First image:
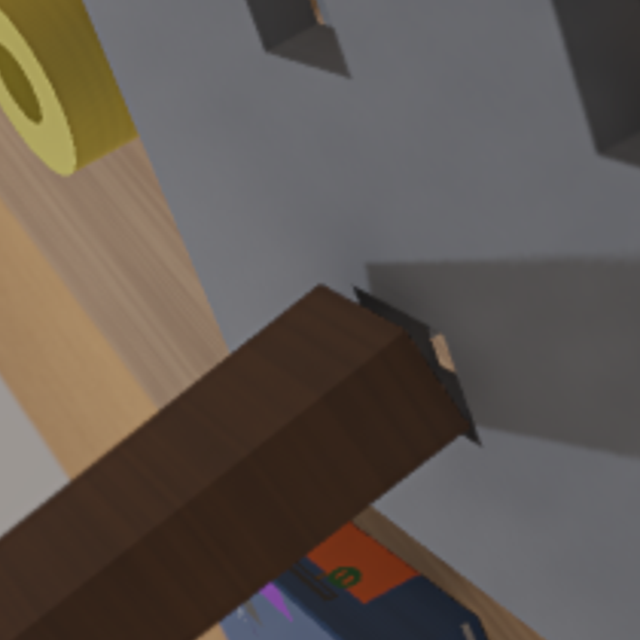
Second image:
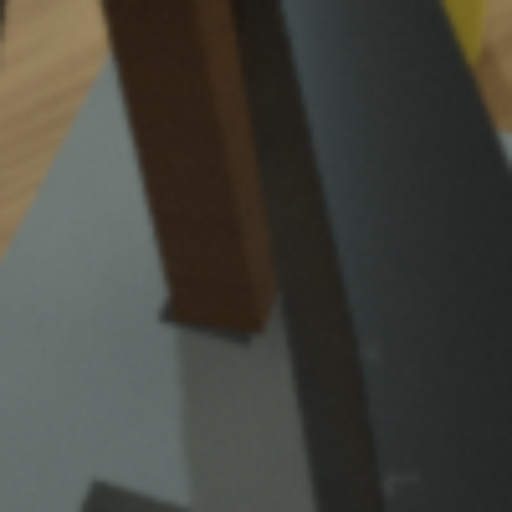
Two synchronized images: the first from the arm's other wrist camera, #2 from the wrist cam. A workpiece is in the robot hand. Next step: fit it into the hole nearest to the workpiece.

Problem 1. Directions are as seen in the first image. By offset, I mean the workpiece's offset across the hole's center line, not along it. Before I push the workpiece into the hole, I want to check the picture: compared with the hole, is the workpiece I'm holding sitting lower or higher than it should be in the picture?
higher
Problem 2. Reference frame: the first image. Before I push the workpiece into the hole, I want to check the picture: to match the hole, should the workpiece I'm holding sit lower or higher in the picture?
lower
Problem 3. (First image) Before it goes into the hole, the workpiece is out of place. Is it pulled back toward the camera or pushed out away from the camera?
Pulled back
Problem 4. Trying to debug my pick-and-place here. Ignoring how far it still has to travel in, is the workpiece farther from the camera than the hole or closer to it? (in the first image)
Closer
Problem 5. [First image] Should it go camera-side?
No.
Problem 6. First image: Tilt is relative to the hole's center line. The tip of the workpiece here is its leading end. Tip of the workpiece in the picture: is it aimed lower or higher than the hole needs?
higher
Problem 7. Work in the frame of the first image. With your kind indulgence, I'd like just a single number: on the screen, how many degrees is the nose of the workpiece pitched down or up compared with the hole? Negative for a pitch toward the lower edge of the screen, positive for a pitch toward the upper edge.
+9°
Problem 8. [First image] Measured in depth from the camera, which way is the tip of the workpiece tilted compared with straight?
Toward the camera
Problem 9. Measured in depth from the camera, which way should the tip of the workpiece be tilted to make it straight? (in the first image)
Away from the camera
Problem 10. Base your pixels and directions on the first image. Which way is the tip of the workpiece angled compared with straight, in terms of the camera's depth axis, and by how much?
Toward the camera, 7°
